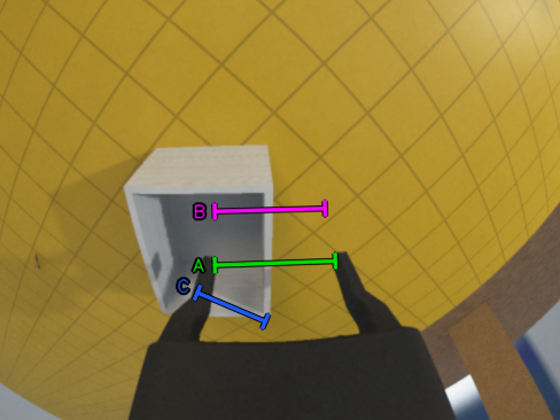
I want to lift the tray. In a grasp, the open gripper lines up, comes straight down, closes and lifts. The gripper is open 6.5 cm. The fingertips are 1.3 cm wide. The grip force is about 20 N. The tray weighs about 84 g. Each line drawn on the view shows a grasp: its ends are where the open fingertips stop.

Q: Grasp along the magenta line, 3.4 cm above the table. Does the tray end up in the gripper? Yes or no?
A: Yes
